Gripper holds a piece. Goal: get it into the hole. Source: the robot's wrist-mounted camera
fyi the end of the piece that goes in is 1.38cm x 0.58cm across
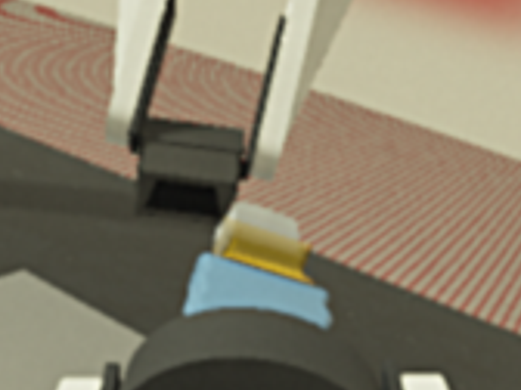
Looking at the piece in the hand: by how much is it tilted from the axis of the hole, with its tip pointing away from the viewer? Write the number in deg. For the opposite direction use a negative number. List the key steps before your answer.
If it were straight, the piece would be seen about 24° from end-on
It's seen about 24° from end-on
Its back end leans 24 - 24 = 0°
So: 0

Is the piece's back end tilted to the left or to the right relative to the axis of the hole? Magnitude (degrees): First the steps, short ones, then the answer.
Tip at (262, 219)
30 mm back along its center line: (258, 305)
If it were straight, that would be at (266, 305)
The difference has a component of 8.4 px to the left
At about 7.16 px/mm, that's 8.4 / 7.16 = 1.2 mm
Its back end leans asin(1.2 / 30) = 2° that way, so its tip points to the right
So: 2° left

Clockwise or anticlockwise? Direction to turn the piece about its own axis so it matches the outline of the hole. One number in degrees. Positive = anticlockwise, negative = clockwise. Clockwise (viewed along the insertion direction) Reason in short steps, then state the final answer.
Across its tip, its midline runs from (236, 210) to (288, 227)
Matched to the hole, that would run from (235, 215) to (289, 223)
So it's rolled about 10° clockwise
So: 10

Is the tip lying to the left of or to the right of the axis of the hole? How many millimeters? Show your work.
Tip at (262, 219), hole at (184, 198)
Gap along the axis ≈ 7.6 mm
Pushed straight in, it lands at (261, 202)
Its miss has a component of 77.2 px to the right
Scale that way ≈ 5.63 px/mm
Offset = 77.2 / 5.63 = 13.7 mm
So: 13.7 mm right

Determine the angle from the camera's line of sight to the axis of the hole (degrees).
23

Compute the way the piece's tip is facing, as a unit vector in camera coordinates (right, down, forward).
[0.04, -0.38, 0.92]

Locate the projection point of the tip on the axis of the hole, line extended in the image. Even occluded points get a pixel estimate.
(181, 215)

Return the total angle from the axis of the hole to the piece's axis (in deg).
2
